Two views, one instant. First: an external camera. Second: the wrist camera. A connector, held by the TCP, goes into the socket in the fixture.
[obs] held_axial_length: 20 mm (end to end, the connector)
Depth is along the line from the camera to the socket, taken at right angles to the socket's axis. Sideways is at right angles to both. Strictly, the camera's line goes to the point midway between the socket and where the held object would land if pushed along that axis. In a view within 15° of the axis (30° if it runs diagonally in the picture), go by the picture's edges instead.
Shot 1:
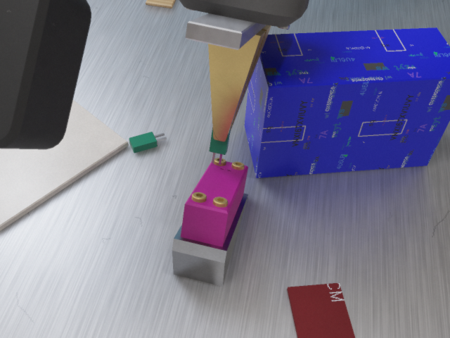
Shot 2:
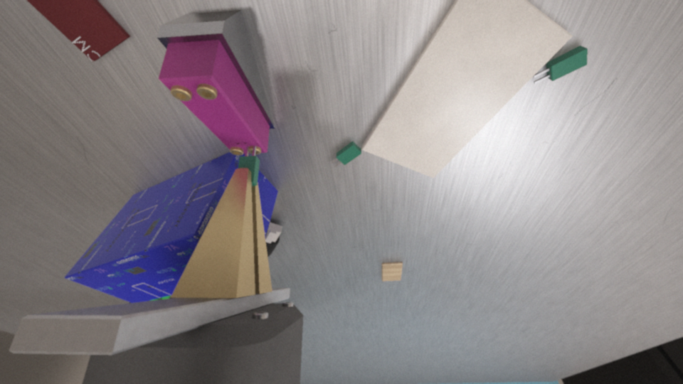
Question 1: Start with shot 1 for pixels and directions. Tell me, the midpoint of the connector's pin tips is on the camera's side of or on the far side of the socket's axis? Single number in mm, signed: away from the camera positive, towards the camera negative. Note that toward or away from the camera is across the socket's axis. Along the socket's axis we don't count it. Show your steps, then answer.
Shot 1: leading end at [216, 163], socket at [225, 169]
Shot 2: leading end at [251, 146], socket at [241, 143]
Let g be the gap along the axis, d the offset away from shot 1's camera, and s the offset to the right in shot 1
s ≈ -5.0 mm
In shot 1 it looks 2.1 mm out along the axis: 0.92 g + 0.39 d = 2.1
In shot 2 it looks 4.5 mm across the axis (right is positive): 0.58 d - 0.81 s = 4.5
Solving: g = 2.0 mm, d = 0.8 mm
So: 0.8

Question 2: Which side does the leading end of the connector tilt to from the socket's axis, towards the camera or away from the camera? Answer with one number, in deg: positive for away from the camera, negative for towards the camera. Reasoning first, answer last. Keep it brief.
Leading end at [216, 163]
10 mm back along its center line: [219, 144]
If it were straight, that would be at [219, 144]
The difference has a component of 0.1 px towards the camera
At about 0.73 px/mm, that's 0.1 / 0.73 = 0.1 mm
Its rear end leans asin(0.1 / 10) = 1° that way, so its leading end points away from the camera
So: 1

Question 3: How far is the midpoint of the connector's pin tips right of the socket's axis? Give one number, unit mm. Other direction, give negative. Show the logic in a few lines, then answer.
Leading end at [216, 163], socket at [225, 169]
Gap along the axis ≈ 2.1 mm
Pushed straight in, it lands at [215, 167]
Its miss has a component of 10.2 px left
Scale that way ≈ 2.05 px/mm
Offset = 10.2 / 2.05 = 5.0 mm
So: -5.0

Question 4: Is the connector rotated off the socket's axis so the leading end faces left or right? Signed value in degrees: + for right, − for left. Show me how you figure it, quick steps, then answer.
Leading end at [216, 163]
10 mm back along its center line: [219, 144]
If it were straight, that would be at [219, 144]
The difference has a component of 0.0 px left
At about 2.09 px/mm, that's 0.0 / 2.09 = 0.0 mm
Its rear end leans asin(0.0 / 10) = 0° that way
So: 0
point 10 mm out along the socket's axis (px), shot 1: [228, 150]
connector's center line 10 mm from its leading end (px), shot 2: [249, 165]
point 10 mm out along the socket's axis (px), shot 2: [239, 161]
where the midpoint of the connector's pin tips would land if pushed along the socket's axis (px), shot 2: [251, 143]
